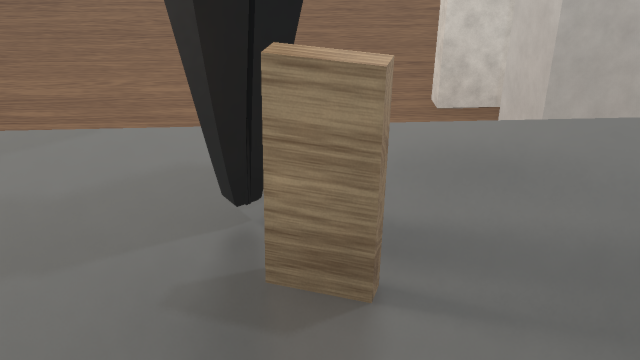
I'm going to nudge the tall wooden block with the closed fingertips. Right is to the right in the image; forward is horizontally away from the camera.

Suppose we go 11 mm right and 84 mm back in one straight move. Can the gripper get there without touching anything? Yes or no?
No
